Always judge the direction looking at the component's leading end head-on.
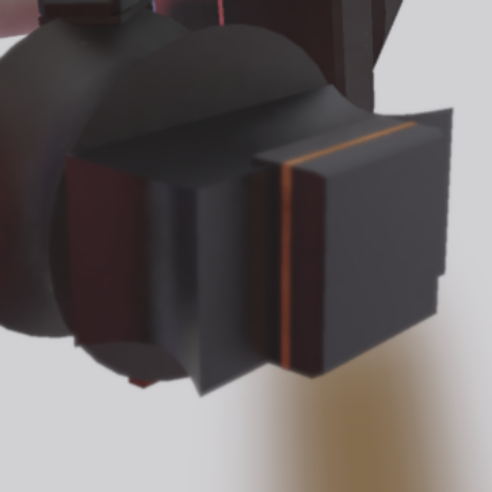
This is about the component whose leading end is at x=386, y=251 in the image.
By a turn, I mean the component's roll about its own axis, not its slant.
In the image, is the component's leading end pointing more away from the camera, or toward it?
toward

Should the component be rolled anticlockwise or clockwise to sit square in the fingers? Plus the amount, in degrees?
anticlockwise, 4 degrees
